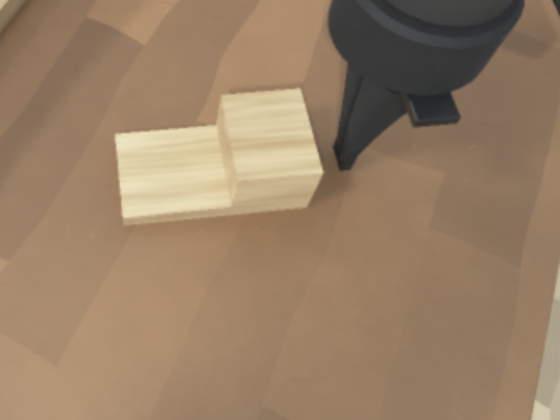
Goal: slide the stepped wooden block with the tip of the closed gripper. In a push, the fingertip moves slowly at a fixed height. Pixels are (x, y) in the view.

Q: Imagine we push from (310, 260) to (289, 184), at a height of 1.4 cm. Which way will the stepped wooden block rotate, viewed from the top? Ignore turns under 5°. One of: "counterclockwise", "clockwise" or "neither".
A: counterclockwise
